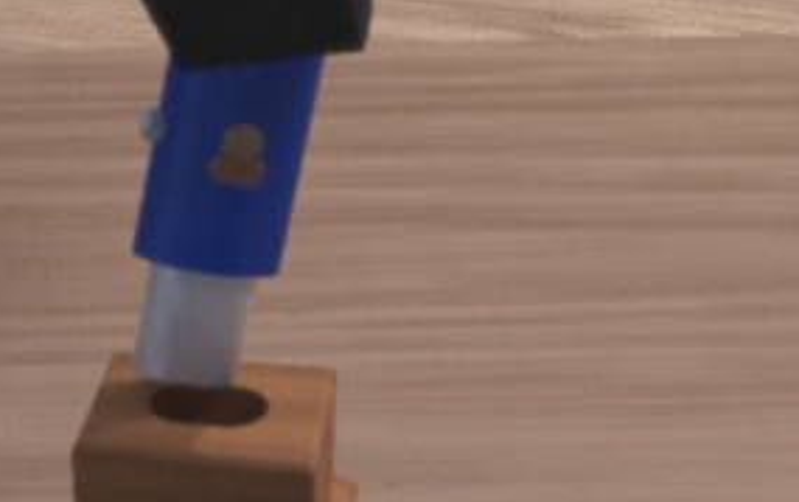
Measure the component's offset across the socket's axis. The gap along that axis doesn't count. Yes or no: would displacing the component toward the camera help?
Yes
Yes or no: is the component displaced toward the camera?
No
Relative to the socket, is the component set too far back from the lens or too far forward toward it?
Too far back from the lens, 2.3 mm.
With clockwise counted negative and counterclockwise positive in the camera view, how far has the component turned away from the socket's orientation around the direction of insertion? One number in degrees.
+21°
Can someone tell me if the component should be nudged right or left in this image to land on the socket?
It should be nudged right.
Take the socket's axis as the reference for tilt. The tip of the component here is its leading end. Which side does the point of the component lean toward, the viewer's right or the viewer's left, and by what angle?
The viewer's left, 12°
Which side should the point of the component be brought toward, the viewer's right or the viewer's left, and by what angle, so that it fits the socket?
The viewer's right, 12°
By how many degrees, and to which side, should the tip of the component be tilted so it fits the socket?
12° to the right
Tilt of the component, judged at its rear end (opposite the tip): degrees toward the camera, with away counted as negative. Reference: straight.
-11°
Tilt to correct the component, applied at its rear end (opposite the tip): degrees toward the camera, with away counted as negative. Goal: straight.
11°
